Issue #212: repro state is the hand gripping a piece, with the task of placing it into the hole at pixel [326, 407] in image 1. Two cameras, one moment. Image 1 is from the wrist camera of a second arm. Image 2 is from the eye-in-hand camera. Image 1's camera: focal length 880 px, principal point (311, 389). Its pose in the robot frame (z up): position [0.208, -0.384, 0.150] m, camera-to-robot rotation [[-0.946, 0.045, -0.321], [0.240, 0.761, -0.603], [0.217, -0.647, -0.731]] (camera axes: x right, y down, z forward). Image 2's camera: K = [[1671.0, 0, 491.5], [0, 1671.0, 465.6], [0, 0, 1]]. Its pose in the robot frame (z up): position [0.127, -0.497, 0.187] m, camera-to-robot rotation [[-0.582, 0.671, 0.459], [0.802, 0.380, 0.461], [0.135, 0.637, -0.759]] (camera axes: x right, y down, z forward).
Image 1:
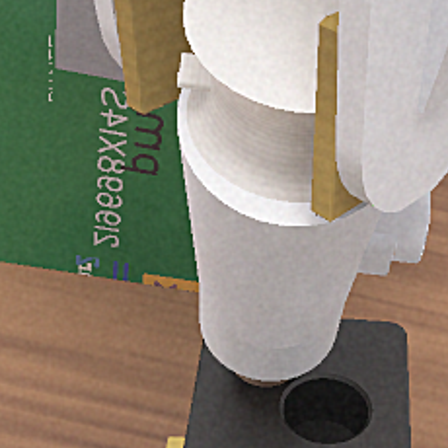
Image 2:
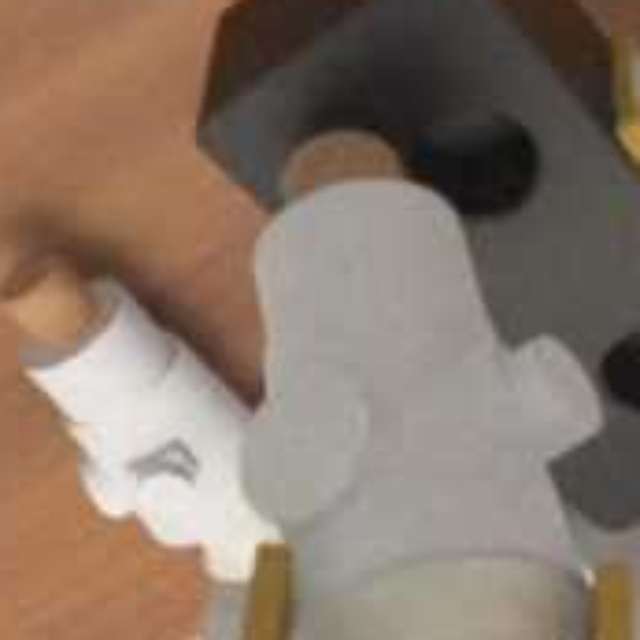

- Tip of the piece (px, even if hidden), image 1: (264, 354)
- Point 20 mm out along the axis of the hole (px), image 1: (339, 281)
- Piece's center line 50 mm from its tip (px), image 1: (304, 32)
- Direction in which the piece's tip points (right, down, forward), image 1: [-0.11, 0.44, 0.89]
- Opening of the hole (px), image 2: (473, 168)
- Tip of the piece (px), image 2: (340, 173)
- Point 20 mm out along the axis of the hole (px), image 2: (473, 337)
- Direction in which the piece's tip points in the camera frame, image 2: [-0.22, -0.81, 0.55]
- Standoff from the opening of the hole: 1.3 mm
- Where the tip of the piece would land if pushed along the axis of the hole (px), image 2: (340, 162)
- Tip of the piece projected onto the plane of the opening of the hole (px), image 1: (264, 362)
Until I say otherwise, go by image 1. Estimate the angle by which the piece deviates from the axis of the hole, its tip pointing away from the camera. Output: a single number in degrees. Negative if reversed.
15
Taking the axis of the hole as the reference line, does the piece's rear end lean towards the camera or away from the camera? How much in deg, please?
Towards, 15°
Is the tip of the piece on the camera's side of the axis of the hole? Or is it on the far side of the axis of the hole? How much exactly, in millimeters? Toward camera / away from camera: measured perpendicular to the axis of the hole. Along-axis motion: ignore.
Far side, 6.8 mm
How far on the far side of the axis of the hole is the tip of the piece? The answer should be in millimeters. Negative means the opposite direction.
6.8
